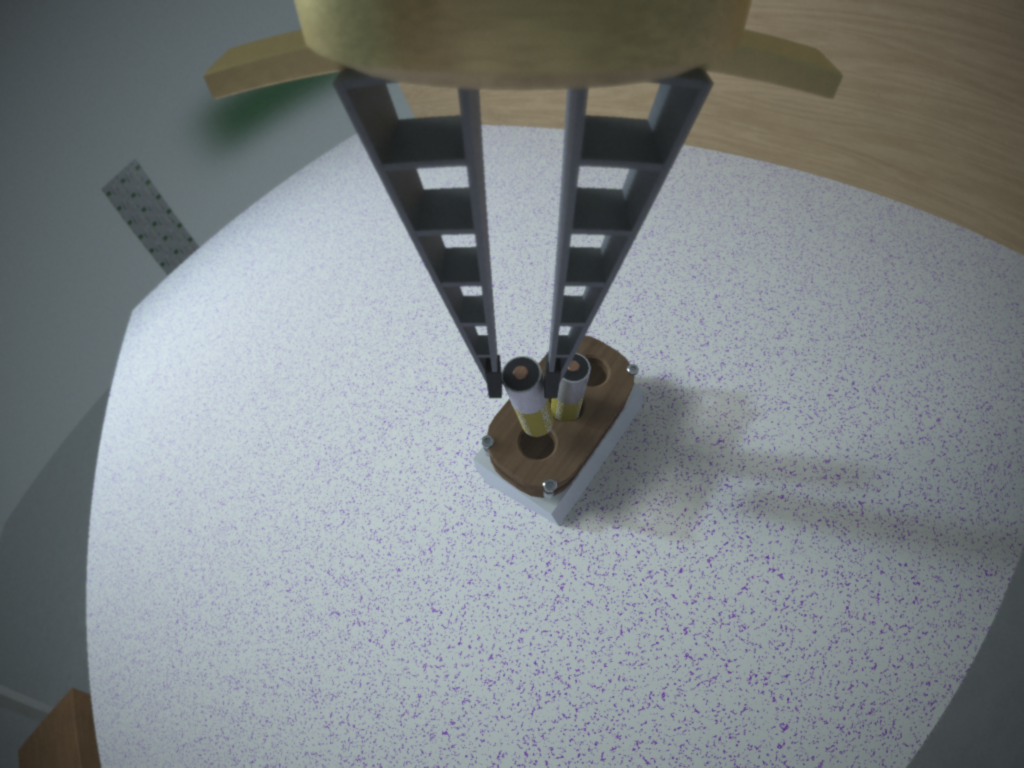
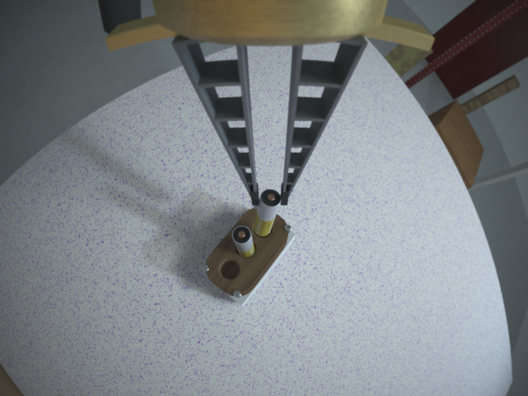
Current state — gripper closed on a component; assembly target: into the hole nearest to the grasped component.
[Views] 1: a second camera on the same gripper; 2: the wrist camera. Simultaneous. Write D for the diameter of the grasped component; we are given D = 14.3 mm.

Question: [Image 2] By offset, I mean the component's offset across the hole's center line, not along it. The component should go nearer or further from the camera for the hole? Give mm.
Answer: Further, 4.9 mm.
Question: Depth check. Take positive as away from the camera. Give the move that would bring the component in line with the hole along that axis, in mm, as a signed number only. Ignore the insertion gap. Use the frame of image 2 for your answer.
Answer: +4.9
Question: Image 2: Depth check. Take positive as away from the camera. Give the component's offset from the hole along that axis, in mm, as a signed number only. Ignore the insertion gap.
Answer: -4.9
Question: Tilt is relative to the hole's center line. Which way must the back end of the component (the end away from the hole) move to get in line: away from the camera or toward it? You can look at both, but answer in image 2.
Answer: Toward it
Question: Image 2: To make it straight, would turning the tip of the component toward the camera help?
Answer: No
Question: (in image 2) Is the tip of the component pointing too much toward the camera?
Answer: Yes
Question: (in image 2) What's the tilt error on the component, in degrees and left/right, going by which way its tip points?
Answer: 8° left
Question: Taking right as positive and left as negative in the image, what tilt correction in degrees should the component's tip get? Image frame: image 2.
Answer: 8°
